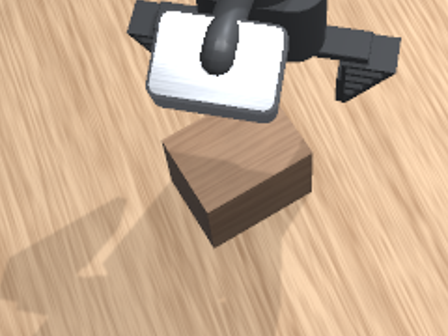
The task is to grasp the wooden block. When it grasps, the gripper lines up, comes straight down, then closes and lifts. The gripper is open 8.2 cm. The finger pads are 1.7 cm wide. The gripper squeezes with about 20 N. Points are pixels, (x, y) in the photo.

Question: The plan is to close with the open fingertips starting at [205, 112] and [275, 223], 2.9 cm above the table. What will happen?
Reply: It's held firmly, and lifts cleanly.
